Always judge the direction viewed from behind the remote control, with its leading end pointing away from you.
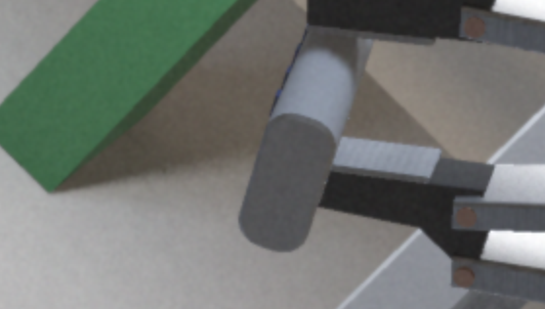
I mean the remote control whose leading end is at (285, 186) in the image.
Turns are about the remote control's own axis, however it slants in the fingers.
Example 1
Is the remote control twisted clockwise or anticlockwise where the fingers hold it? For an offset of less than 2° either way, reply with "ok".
anticlockwise
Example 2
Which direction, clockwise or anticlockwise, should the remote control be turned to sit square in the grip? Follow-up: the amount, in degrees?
16° clockwise
